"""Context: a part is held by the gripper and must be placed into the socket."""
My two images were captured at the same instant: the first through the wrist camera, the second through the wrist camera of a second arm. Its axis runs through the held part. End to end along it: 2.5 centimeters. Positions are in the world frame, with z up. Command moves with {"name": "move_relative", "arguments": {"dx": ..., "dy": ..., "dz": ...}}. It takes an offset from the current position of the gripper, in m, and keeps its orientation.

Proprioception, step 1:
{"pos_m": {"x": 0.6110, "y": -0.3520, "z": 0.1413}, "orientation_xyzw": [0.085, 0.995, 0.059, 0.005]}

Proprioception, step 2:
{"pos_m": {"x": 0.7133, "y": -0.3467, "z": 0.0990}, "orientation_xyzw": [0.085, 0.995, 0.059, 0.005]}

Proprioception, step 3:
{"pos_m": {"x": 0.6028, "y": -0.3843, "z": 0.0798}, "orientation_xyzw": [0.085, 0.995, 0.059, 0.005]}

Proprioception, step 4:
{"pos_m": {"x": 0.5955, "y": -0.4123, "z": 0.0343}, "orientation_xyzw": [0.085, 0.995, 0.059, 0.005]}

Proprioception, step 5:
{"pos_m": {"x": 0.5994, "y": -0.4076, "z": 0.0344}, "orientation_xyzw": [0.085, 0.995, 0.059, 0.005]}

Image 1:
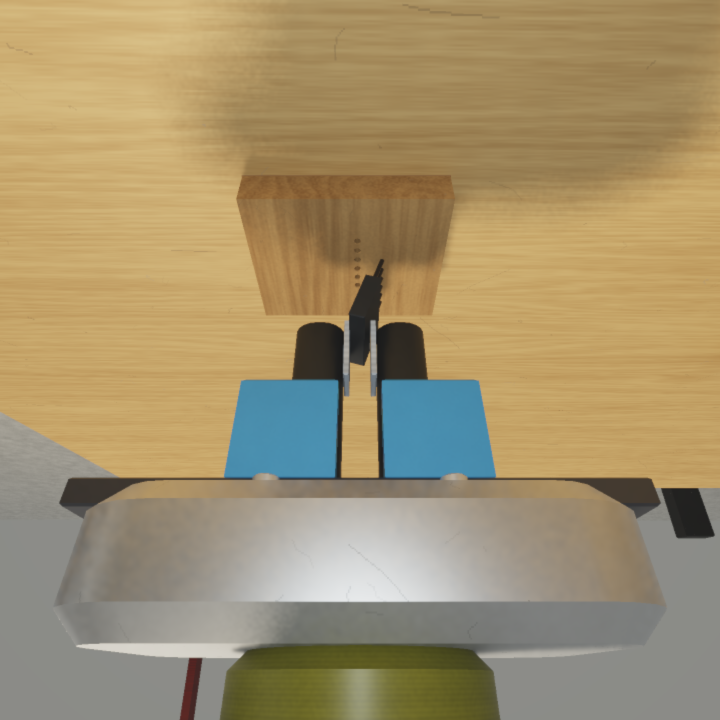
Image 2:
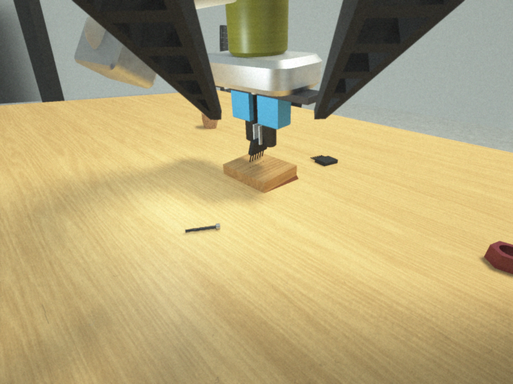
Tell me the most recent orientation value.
[0.085, 0.995, 0.059, 0.005]

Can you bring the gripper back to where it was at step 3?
{"name": "move_relative", "arguments": {"dx": 0.0034, "dy": 0.0233, "dz": 0.0454}}

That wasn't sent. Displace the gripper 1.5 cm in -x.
{"name": "move_relative", "arguments": {"dx": -0.0150, "dy": 0.0000, "dz": 0.0000}}
